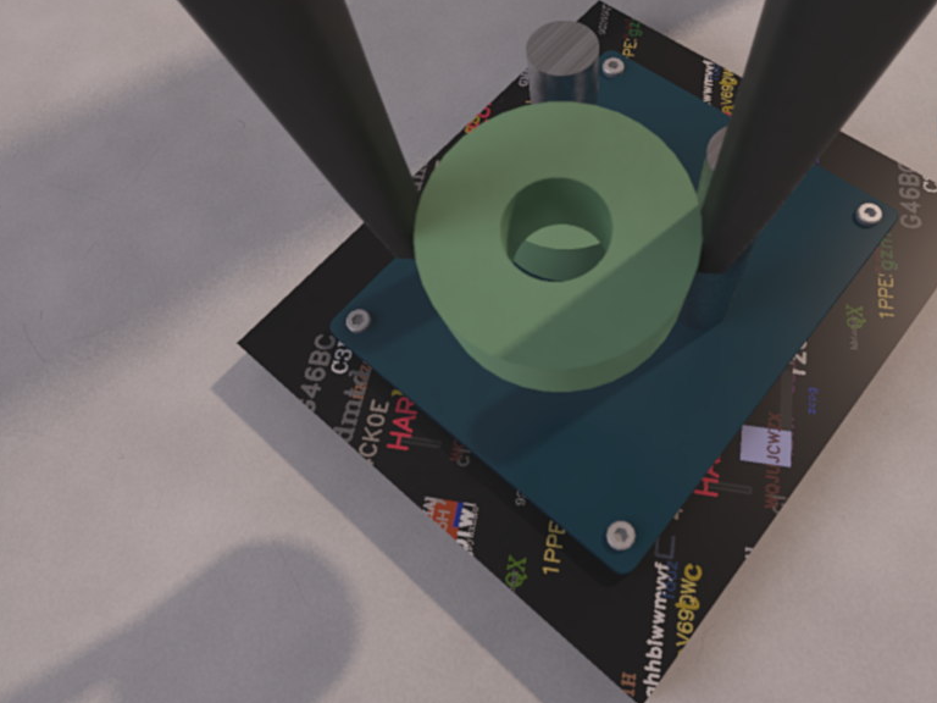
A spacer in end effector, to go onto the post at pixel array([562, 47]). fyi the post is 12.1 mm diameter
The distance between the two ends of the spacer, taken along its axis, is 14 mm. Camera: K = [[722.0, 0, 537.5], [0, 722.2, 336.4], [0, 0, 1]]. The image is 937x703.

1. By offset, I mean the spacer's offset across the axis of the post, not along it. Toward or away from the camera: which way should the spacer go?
Away from the camera
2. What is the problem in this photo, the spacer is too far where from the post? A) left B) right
A
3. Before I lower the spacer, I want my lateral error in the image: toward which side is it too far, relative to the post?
The left.
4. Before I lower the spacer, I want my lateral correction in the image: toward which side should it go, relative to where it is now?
The right.
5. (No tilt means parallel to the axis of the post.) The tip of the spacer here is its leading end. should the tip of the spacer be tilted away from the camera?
no
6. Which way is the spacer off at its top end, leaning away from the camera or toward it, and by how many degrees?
Toward the camera, 9°
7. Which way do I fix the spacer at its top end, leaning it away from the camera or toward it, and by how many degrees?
Away from the camera, 9°
